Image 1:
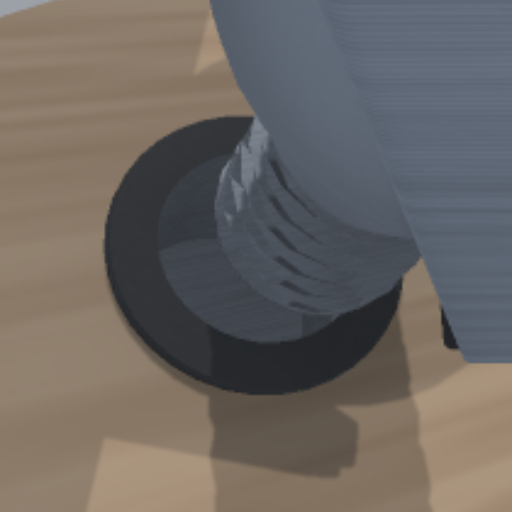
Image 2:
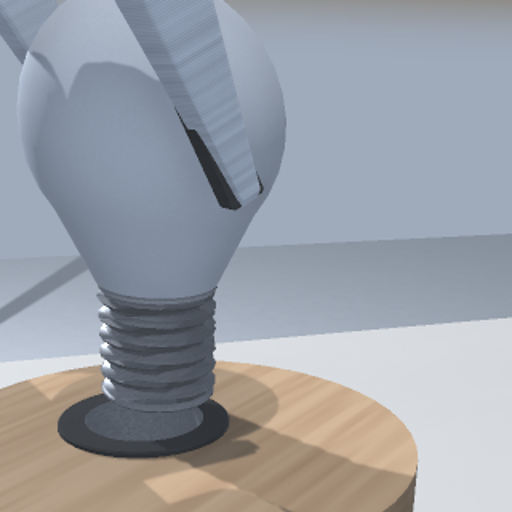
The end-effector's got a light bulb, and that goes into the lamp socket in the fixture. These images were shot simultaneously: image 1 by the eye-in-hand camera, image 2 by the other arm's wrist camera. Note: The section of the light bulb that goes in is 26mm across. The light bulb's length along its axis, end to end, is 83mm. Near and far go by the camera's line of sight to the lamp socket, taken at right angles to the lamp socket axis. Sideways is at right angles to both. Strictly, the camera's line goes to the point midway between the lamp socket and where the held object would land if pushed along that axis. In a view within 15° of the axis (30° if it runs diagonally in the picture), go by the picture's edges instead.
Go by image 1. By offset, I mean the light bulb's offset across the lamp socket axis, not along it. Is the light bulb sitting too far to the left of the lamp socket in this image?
No

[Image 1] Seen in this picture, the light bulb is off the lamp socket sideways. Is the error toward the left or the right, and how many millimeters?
Toward the right, 3.7 mm

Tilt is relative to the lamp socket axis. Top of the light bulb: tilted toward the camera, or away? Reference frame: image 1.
Toward

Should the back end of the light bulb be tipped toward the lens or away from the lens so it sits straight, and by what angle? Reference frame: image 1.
Away from the lens, 3°

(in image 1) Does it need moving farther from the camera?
No.
